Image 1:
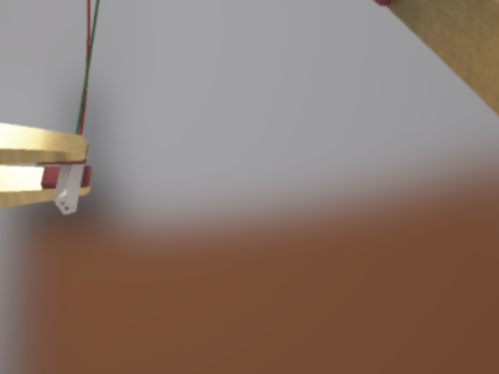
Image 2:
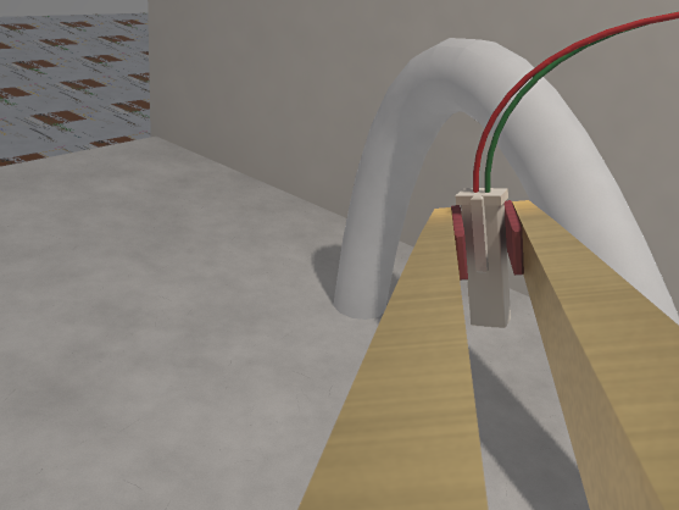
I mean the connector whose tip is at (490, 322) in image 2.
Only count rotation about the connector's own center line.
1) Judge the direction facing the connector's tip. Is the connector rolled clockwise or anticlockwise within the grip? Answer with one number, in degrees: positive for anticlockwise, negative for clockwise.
+21
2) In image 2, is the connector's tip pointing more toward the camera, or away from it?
away
